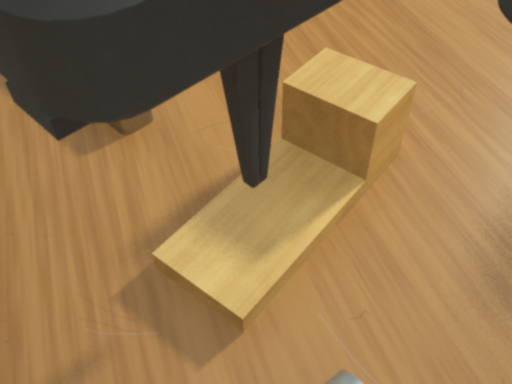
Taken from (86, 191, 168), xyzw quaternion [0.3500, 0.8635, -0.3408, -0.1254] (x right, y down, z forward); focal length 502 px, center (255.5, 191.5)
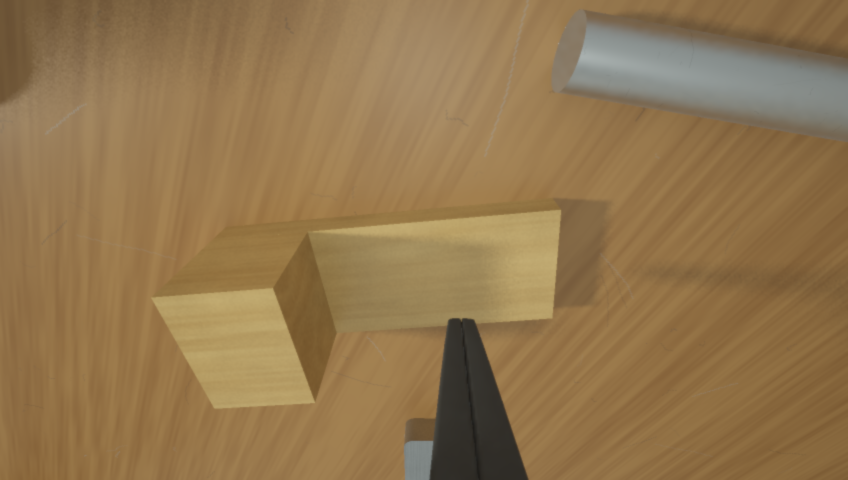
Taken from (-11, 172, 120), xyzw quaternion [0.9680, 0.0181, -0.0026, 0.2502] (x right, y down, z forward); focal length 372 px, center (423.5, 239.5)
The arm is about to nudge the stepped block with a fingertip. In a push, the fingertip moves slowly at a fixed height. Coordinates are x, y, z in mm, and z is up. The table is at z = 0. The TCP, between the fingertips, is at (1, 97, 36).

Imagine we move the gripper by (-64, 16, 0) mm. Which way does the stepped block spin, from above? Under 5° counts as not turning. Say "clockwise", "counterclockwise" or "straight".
counterclockwise

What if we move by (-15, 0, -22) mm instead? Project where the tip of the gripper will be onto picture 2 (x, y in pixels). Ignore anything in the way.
(413, 279)

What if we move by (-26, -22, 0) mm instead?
(376, 373)
